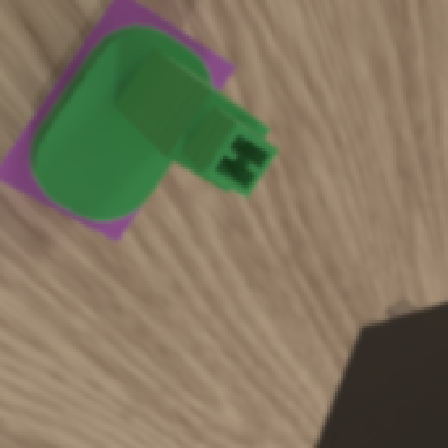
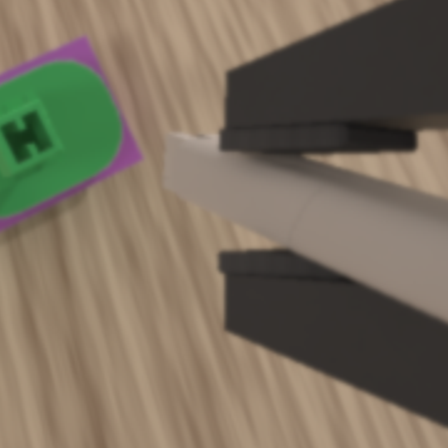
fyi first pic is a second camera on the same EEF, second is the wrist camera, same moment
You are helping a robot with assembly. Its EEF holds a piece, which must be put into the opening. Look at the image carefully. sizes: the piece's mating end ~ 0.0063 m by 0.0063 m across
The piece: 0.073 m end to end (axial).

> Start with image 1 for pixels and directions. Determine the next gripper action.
Tilt the piece's tail end 8° to the right and 7° toward the bottom of the picture, pivoting on its tip. Twist it 27° anticlockwise, as seen from its tail end. Shift the piece 8 mm to the right and 3 mm toward the bottom of the picture. Then push it straight in.
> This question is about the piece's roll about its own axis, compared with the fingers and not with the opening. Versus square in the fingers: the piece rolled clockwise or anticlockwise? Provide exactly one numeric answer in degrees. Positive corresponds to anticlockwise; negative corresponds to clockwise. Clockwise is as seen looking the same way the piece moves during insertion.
0
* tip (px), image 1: x=387, y=326
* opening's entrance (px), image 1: x=242, y=161
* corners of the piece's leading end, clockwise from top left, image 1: x=364, y=322, x=394, y=303, x=409, y=330, x=380, y=350
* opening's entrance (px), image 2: x=26, y=136
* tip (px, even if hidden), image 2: x=182, y=157
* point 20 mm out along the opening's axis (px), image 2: x=51, y=130
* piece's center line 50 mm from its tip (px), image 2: x=426, y=248
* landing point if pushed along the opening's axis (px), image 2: x=60, y=171
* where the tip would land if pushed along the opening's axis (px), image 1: x=197, y=154
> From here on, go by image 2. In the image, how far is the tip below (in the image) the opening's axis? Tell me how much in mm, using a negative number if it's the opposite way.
6
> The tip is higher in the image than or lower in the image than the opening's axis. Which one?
lower
